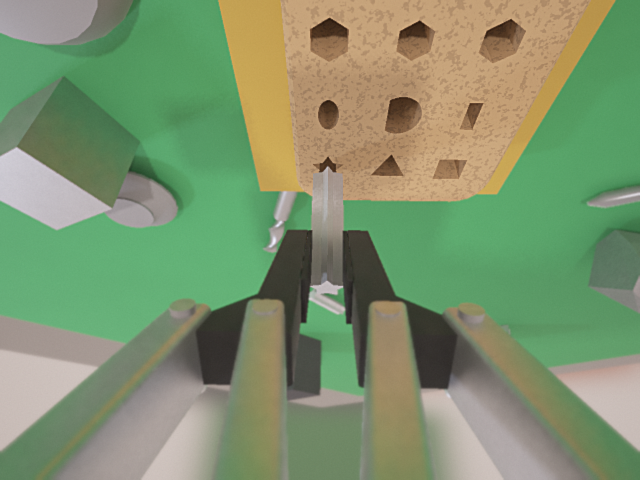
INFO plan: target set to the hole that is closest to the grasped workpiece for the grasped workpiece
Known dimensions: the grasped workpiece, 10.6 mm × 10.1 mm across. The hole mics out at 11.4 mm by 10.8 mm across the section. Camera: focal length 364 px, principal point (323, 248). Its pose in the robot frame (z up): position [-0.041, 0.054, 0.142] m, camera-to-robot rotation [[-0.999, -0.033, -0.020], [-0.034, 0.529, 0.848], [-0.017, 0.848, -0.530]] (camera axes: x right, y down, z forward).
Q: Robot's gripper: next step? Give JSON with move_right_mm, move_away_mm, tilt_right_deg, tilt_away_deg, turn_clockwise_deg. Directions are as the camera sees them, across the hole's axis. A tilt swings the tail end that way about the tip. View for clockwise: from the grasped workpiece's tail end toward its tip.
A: {"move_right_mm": -0.1, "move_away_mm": 0.0, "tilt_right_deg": 0, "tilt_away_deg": -1, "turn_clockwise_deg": 0}
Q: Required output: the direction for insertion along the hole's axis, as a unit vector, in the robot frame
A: [0.00, 0.00, -1.00]
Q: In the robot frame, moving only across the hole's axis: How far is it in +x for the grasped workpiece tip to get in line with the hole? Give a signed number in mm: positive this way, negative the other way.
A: 0.1
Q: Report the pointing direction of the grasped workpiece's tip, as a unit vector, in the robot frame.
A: [0.01, -0.02, -1.00]
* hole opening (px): (327, 168)
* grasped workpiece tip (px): (327, 176)
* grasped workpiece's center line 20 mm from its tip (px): (327, 222)
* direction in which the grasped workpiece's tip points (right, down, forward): [0.01, -0.86, 0.51]
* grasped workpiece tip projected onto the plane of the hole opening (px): (328, 168)
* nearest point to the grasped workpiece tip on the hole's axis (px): (327, 176)
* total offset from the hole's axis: 0.1 mm
